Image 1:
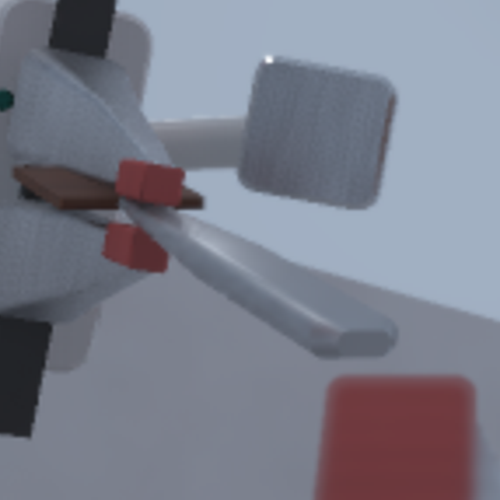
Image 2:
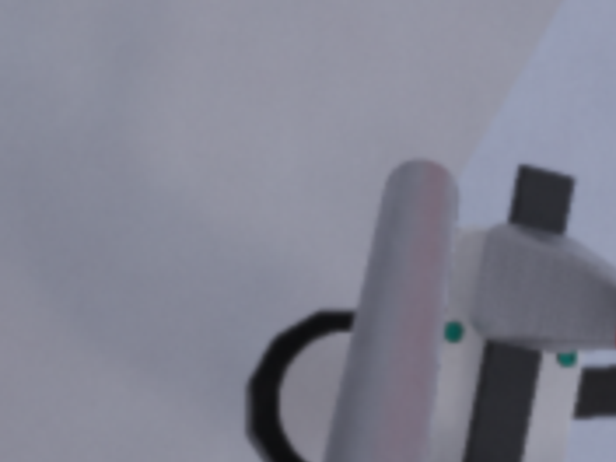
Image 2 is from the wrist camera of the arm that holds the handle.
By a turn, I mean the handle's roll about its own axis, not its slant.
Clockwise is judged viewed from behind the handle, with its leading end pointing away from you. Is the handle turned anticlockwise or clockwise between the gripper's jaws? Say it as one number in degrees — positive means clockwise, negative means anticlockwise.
10

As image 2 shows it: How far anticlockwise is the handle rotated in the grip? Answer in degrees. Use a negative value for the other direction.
-10

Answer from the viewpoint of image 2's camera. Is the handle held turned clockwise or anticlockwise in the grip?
clockwise

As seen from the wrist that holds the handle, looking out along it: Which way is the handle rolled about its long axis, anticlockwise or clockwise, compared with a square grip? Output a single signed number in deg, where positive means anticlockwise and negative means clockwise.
-10
